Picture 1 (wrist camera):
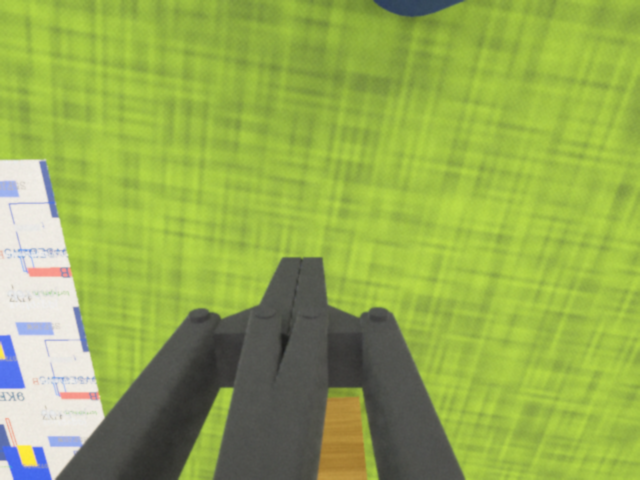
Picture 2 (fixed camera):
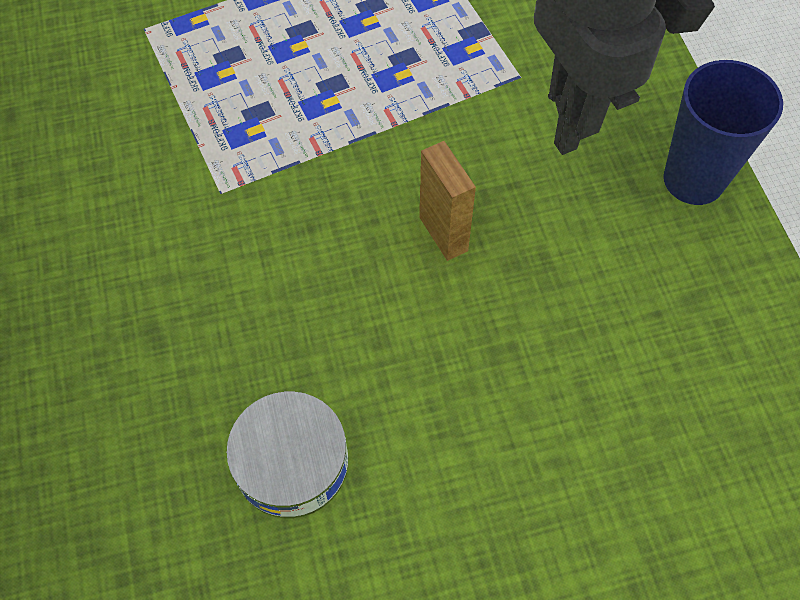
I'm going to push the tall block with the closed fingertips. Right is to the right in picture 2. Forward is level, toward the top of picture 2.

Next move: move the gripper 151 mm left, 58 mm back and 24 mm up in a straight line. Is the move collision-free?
No
